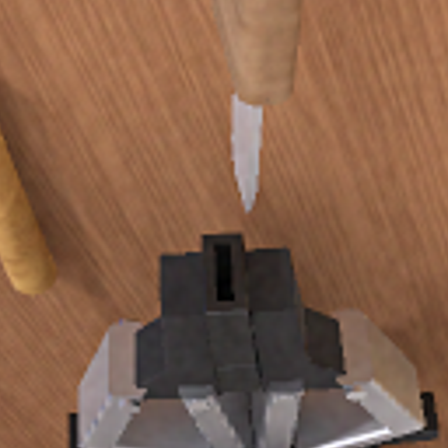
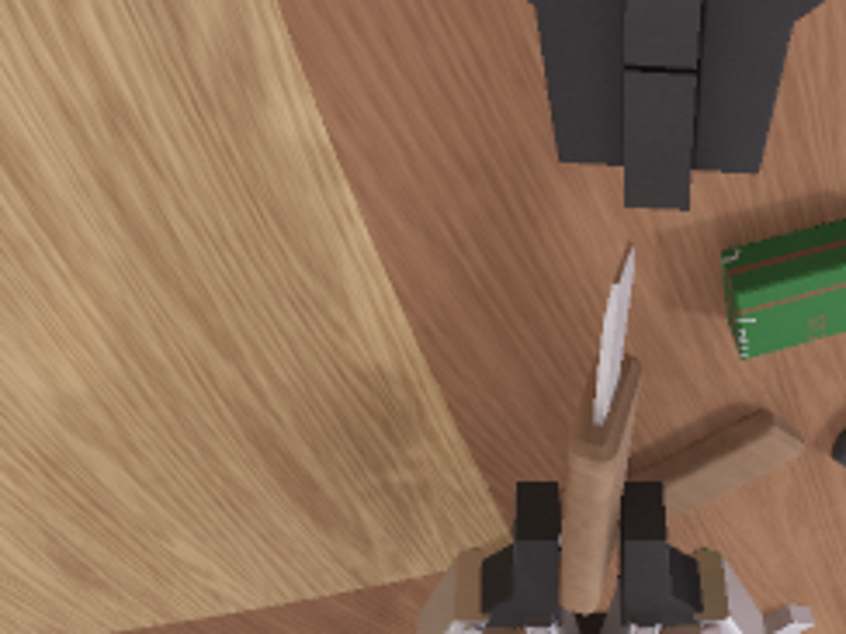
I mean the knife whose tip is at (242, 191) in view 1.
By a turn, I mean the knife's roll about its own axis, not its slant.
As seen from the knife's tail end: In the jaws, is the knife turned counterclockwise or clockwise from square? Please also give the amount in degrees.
counterclockwise, 16°
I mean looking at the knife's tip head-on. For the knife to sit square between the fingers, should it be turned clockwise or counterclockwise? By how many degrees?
counterclockwise, 16°
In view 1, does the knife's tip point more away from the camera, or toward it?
away
